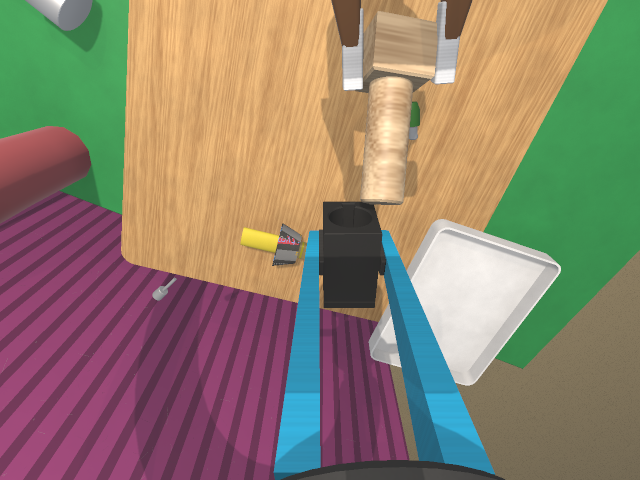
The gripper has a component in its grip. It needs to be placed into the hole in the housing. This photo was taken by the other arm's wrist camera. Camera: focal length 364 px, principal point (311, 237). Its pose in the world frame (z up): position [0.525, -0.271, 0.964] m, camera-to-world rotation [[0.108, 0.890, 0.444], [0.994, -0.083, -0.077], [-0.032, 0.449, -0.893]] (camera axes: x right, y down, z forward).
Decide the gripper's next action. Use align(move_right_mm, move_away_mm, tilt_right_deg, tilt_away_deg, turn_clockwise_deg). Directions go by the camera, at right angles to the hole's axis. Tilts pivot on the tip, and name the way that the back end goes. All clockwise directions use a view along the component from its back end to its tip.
align(-14.4, -3.0, 0, -31, 10)
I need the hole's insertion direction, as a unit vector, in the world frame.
[0.99, -0.10, -0.09]
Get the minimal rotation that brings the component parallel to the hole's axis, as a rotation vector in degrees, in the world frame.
[3, 30, 4]
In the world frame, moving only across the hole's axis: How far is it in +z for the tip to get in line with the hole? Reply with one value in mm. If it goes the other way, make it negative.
1.1
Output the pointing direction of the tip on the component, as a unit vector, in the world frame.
[0.89, -0.16, 0.42]
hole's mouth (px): (350, 216)
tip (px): (381, 203)
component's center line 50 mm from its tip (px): (389, 99)
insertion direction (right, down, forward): [0.01, 0.85, 0.53]
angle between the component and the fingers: 31°
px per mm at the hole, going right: 2.0
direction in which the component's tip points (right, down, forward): [-0.08, 1.00, 0.03]
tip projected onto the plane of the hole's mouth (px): (380, 215)
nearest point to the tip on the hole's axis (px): (351, 204)
